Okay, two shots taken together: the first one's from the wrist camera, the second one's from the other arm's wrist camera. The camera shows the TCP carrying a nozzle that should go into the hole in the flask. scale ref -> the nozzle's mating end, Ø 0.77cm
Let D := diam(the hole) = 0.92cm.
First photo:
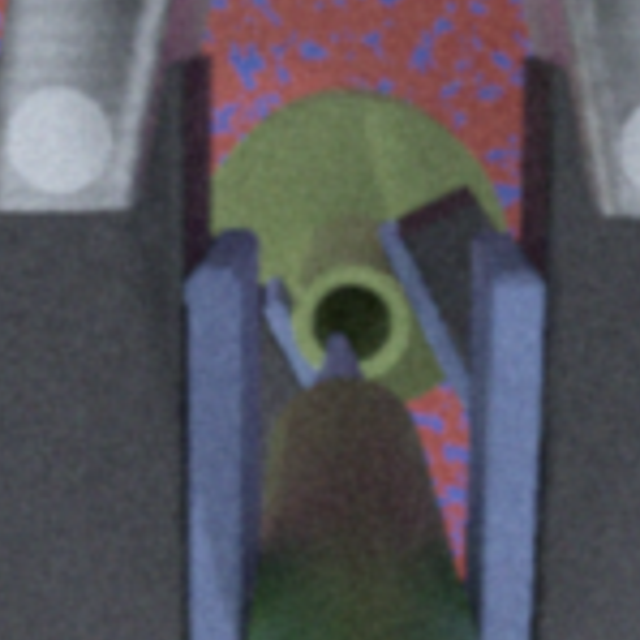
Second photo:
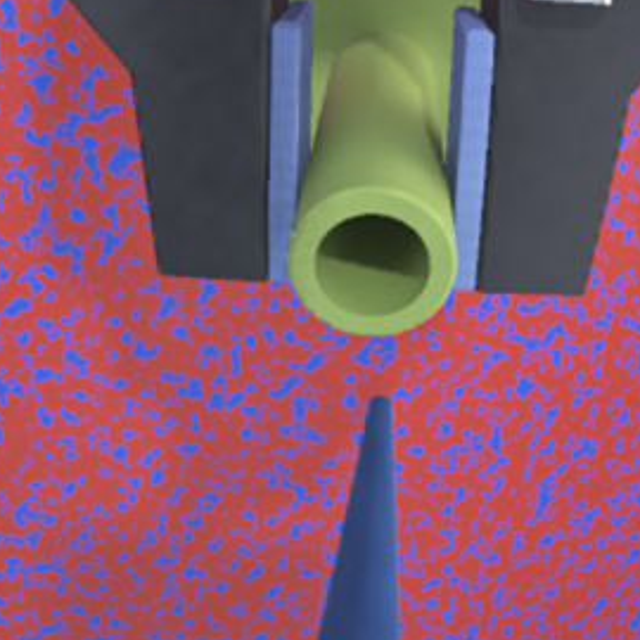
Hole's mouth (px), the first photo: (351, 323)
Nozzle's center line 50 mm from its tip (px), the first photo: (345, 445)
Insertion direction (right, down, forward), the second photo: [0.08, -0.32, 0.94]
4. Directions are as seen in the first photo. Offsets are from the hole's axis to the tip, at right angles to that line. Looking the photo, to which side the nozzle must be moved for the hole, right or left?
Right
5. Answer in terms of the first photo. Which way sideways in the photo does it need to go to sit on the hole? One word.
right
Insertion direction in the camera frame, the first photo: [0.08, -0.24, 0.97]
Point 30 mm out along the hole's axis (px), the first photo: (352, 376)
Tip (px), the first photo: (337, 341)
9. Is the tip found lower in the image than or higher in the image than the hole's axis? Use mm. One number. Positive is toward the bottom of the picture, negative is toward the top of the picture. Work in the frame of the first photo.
-1
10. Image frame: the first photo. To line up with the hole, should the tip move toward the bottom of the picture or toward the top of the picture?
Down
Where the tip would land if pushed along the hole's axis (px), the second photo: (384, 284)
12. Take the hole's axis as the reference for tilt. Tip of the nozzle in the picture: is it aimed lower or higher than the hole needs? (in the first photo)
lower
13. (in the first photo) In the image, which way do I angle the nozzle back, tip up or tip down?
Tip up
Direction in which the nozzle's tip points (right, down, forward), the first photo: [0.06, -0.22, 0.97]
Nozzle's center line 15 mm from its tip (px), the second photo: (365, 573)
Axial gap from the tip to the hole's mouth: 16 mm
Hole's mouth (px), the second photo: (372, 266)
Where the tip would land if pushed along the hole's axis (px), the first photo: (337, 315)
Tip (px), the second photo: (380, 404)
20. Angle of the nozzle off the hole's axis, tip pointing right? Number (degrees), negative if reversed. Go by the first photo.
-1.0
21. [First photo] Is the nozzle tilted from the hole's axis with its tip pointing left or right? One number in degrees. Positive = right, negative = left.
-1.0
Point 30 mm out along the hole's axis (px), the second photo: (356, 531)
